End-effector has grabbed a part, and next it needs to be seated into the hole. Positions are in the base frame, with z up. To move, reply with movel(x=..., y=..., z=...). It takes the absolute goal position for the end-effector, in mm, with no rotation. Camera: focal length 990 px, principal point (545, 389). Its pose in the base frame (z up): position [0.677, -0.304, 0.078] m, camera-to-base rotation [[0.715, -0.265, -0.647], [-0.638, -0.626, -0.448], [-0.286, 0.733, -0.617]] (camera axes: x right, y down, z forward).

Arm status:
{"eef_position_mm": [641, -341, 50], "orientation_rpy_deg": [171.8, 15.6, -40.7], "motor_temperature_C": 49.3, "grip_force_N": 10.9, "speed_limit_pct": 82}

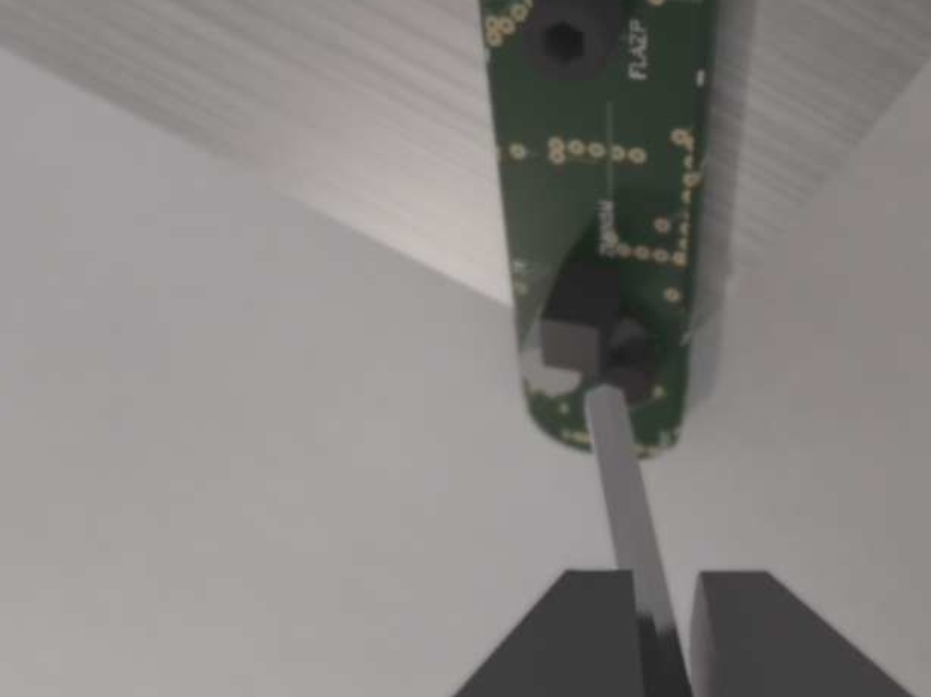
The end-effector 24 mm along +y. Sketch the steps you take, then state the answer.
Now at [641, -341, 50]
Move by [0, 24, 0]
x: 641 + 0 = 641
y: -341 + 24 = -317
z: 50 + 0 = 50
=> movel(x=641, y=-317, z=50)
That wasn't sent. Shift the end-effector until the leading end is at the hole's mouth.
movel(x=644, y=-324, z=28)
